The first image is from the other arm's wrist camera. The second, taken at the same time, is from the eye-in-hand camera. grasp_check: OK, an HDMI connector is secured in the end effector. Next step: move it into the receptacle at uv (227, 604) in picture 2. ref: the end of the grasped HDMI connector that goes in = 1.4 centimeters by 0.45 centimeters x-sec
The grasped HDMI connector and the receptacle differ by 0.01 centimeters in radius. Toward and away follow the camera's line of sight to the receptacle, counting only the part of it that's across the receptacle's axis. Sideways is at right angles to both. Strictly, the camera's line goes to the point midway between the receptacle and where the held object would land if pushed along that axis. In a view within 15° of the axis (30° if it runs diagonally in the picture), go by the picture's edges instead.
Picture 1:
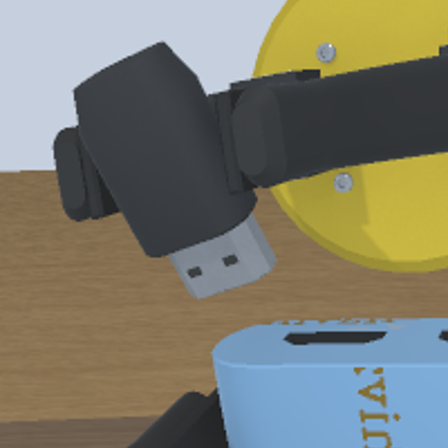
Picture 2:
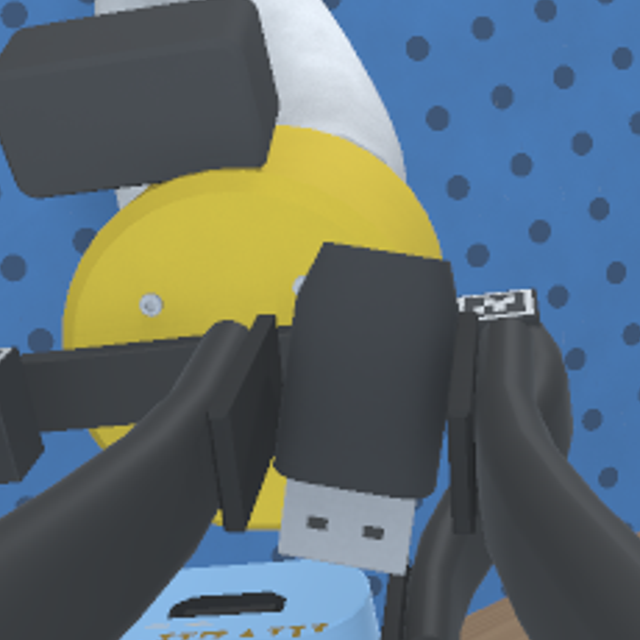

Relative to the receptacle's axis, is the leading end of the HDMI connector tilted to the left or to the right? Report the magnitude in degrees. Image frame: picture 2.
left, 19 degrees
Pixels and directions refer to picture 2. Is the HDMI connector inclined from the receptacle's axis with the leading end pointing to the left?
yes
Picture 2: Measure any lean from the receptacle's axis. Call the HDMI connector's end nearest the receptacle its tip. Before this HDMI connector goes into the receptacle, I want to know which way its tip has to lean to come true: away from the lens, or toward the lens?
Away from the lens
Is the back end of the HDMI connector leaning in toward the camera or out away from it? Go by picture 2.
away
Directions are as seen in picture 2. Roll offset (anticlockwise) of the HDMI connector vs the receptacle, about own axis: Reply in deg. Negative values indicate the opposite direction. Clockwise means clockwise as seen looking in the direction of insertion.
-2
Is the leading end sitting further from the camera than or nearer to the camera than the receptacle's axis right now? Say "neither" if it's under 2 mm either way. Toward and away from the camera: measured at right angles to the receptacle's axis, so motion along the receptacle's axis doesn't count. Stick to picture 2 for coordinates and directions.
nearer
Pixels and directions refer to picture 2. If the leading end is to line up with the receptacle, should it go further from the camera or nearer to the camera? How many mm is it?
further, 7.9 mm
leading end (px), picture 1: (232,282)
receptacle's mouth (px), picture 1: (333,337)
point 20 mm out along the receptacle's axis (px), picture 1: (317,190)
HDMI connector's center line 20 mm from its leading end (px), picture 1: (165,160)
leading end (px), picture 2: (343,560)
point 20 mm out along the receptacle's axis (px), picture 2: (190,452)
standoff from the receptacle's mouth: 6.9 mm
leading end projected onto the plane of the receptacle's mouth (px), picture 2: (354,612)
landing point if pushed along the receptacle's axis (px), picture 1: (238,329)
